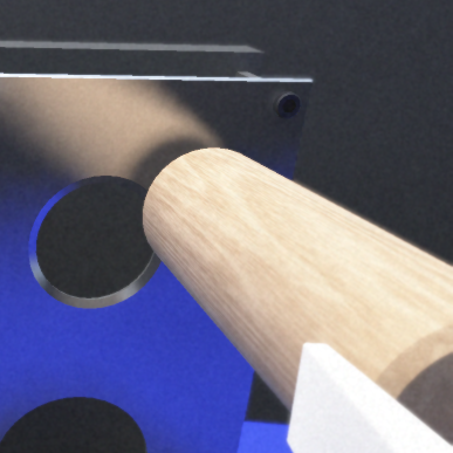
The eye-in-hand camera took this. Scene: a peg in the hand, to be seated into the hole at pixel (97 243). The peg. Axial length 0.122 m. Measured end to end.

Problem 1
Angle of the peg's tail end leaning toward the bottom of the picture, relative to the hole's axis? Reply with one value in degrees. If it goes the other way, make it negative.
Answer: -5.6
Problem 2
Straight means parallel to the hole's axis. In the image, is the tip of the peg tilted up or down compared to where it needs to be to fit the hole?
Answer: down
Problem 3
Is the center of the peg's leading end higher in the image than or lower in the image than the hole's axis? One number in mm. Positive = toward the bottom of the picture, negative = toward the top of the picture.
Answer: -11.0
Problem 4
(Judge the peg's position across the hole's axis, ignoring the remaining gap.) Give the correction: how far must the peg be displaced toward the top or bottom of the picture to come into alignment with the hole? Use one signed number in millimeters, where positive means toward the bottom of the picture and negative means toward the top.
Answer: +11.0 mm
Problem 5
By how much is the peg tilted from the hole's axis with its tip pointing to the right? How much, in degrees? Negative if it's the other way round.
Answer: 7.0
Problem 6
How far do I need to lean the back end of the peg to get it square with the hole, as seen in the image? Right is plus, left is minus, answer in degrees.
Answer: 7.0°
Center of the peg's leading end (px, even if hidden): (205, 210)
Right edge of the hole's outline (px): (158, 242)
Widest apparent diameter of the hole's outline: 127 px
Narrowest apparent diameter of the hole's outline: 111 px
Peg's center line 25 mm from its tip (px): (237, 236)
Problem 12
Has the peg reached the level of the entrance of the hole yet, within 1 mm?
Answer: No
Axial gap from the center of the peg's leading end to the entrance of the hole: 10.2 mm
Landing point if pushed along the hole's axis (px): (189, 197)
